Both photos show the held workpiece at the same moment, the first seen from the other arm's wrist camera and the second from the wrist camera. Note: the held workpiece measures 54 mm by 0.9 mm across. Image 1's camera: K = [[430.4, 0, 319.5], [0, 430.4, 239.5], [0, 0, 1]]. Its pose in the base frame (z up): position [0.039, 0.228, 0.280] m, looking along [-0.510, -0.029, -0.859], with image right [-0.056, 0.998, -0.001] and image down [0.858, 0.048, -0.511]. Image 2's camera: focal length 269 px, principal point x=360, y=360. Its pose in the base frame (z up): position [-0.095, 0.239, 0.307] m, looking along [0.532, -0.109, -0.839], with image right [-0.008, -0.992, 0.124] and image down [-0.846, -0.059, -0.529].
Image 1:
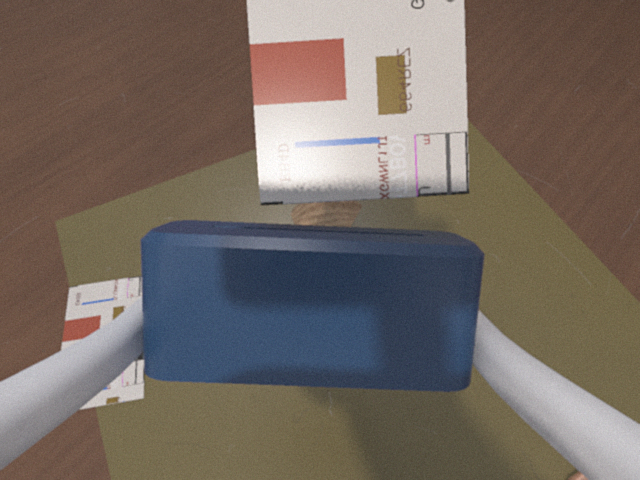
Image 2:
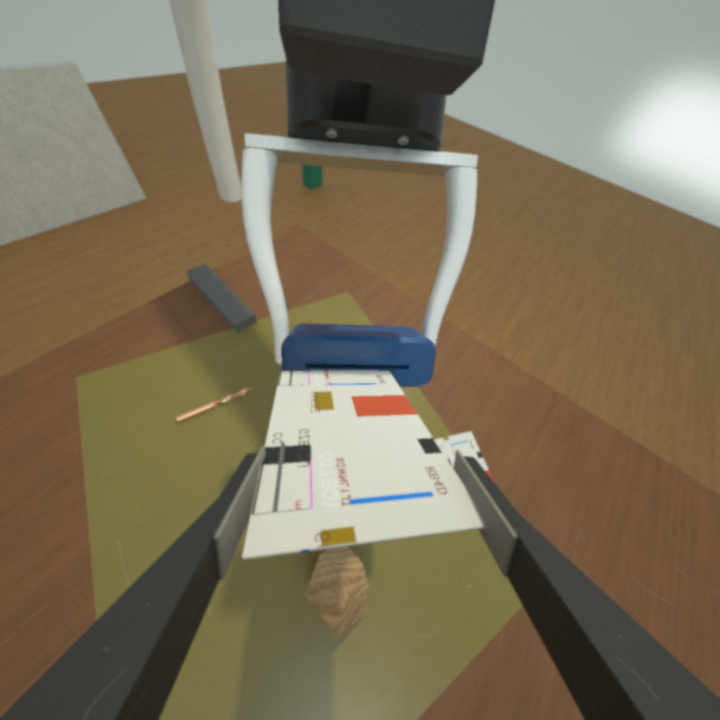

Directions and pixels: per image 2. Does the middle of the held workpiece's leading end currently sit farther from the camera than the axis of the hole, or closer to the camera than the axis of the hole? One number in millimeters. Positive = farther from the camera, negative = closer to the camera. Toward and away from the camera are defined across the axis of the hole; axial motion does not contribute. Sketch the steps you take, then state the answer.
Image 2: tip at x=336, y=371, hole at x=358, y=366
Image 1: tip at x=364, y=199, hole at x=318, y=230
Let g be the gap along the axis, d the offset away from image 2's camera, and s the offset to the right in image 2
s ≈ -11.3 mm
In image 2 it looks -0.3 mm out along the axis: 0.33 g + 0.94 d + 0.11 s = -0.3
In image 1 it looks 8.5 mm out along the axis: 0.99 g + 0.14 d - 0.02 s = 8.5
Solving: g = 8.6 mm, d = -2.0 mm
Answer: -2.0
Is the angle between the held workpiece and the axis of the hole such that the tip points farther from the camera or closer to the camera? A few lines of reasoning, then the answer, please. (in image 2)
Tip at x=336, y=371
50 mm back along its center line: x=351, y=434
If it were straight, that would be at x=337, y=423
The difference has a component of 13.5 px farther from the camera
At about 2.65 px/mm, that's 13.5 / 2.65 = 5.1 mm
Its rear end leans asin(5.1 / 50) = 6° that way, so its tip points closer to the camera
Answer: closer
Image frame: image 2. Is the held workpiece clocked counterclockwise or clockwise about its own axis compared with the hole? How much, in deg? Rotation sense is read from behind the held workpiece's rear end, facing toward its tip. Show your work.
Across its tip, its midline runs from x=283, y=371 to x=385, y=370
Matched to the hole, that would run from x=283, y=372 to x=385, y=369
So it's rolled about 1° clockwise
Answer: 1 degree clockwise
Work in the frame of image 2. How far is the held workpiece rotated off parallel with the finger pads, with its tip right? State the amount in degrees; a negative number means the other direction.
-8
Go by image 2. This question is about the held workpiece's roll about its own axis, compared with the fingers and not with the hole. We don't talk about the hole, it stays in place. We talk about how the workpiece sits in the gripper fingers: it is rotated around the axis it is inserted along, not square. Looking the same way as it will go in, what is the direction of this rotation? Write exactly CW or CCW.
CW
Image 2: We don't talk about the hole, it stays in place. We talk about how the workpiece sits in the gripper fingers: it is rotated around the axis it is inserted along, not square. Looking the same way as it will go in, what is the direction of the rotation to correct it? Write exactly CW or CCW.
CCW
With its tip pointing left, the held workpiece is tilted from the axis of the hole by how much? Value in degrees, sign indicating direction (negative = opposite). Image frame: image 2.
5
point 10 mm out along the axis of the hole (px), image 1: x=320, y=192
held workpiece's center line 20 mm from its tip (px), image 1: x=360, y=121
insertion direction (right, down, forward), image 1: [-0.04, 0.98, 0.17]
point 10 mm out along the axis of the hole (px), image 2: x=359, y=373
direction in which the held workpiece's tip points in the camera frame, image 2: [-0.18, -0.39, 0.91]
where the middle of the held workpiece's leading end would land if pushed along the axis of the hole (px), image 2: x=336, y=365
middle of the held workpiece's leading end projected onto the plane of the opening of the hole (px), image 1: x=362, y=232
